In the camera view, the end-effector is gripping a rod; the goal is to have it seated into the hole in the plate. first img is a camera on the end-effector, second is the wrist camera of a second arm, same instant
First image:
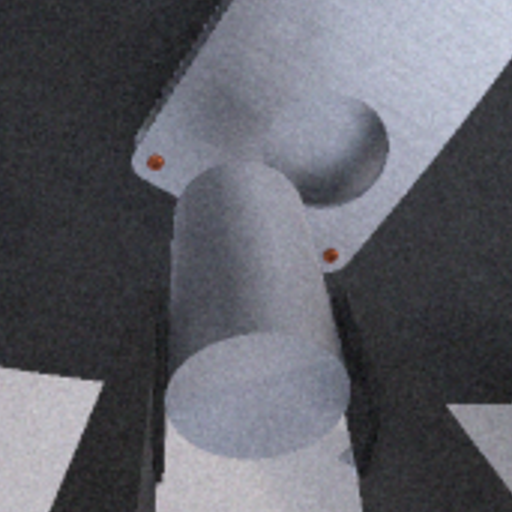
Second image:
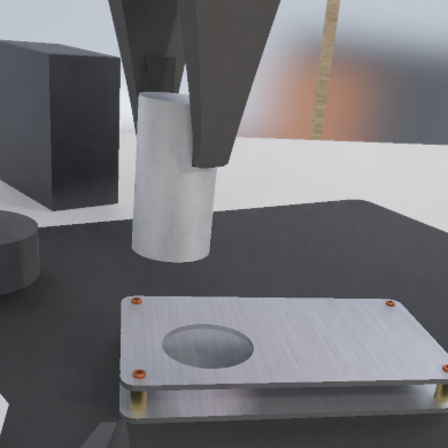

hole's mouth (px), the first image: [326, 153]
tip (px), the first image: [239, 219]
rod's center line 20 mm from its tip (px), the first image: [245, 278]
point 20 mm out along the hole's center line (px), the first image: [342, 196]
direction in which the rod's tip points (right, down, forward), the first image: [0.01, -0.41, 0.91]
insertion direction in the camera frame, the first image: [0.01, -0.43, 0.90]
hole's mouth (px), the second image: [208, 344]
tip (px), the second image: [170, 248]
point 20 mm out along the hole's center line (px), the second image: [212, 290]
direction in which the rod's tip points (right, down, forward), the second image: [-0.13, 0.93, 0.36]
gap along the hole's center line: 27.2 mm
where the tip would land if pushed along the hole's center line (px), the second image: [167, 320]
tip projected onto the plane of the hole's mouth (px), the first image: [232, 157]
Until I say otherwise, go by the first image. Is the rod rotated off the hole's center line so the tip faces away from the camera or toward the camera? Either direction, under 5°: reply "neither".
neither
